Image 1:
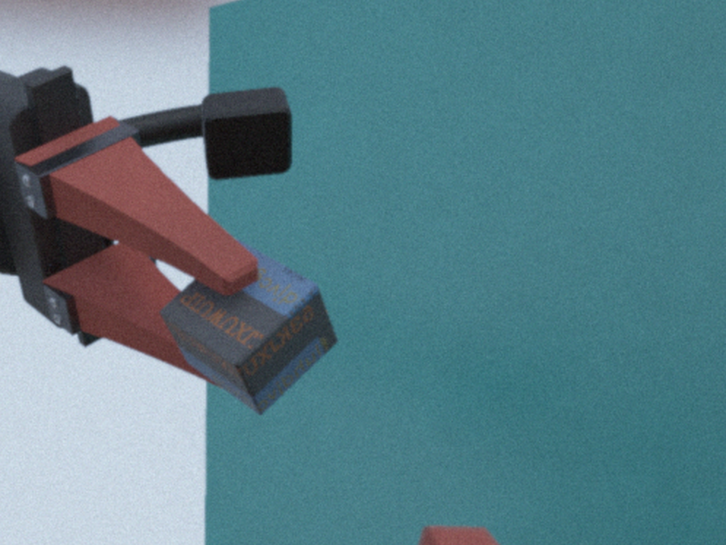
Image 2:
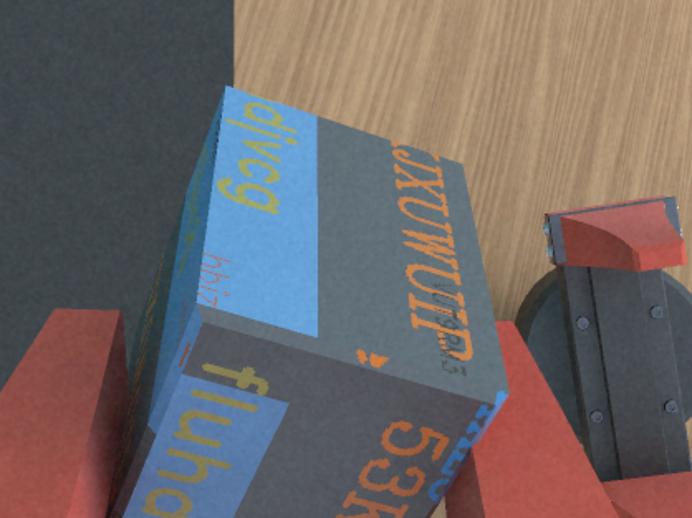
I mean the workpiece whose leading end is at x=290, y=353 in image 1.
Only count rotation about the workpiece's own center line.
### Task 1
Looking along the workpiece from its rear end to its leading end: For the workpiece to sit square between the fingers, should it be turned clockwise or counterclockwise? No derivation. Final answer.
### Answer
Counterclockwise
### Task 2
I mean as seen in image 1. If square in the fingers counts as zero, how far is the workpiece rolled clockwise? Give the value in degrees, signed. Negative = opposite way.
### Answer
-18
